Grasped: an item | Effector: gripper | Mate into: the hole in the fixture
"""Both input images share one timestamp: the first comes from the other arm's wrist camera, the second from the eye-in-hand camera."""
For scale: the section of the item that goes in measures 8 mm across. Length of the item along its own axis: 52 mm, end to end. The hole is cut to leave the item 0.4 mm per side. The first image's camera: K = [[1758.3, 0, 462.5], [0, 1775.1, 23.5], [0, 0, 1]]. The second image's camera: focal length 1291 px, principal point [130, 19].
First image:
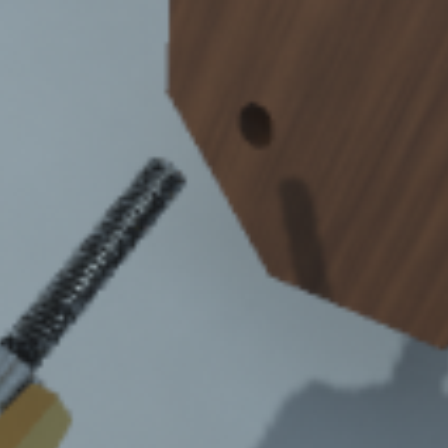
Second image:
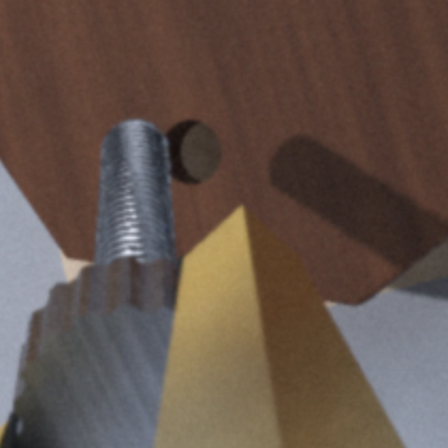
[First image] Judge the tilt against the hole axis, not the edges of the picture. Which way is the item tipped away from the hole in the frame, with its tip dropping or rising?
rising
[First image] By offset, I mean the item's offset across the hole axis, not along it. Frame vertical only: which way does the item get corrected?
Toward the top
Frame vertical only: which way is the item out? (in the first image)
Toward the bottom
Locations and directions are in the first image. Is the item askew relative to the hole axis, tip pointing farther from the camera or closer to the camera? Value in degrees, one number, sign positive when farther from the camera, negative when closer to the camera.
-16
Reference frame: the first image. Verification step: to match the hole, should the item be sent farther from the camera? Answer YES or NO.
YES
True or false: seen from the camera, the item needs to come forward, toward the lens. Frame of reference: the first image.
False
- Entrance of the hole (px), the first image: [256, 125]
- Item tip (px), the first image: [168, 171]
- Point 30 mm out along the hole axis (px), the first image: [141, 166]
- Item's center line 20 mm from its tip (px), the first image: [99, 257]
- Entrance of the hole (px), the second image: [190, 152]
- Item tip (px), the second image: [134, 149]
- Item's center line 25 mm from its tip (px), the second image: [135, 249]
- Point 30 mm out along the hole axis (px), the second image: [97, 152]
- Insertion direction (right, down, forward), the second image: [0.40, 0.09, 0.91]
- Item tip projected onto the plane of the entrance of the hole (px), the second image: [210, 149]
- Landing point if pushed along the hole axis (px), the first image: [265, 136]
